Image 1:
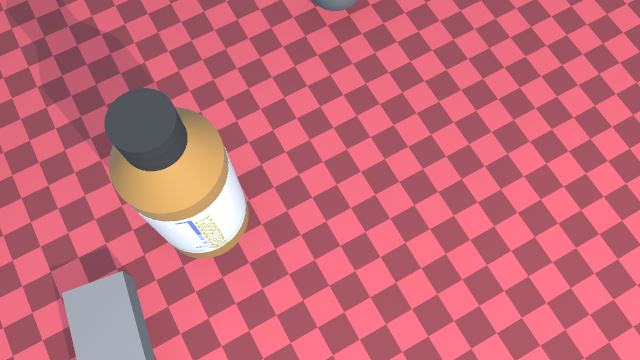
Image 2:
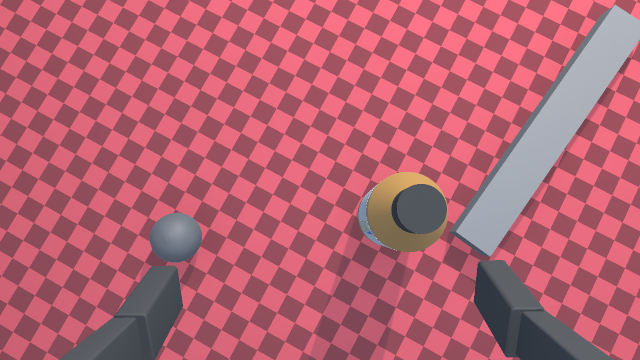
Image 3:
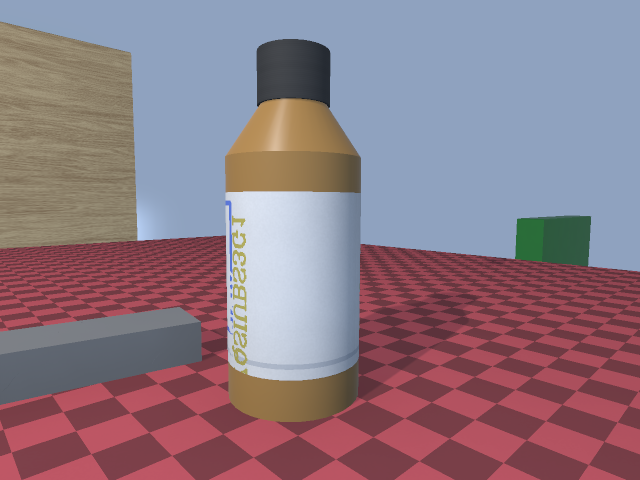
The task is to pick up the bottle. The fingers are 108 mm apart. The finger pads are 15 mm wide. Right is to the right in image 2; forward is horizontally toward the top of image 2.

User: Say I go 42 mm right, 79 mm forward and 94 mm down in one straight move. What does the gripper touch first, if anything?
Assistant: Nothing
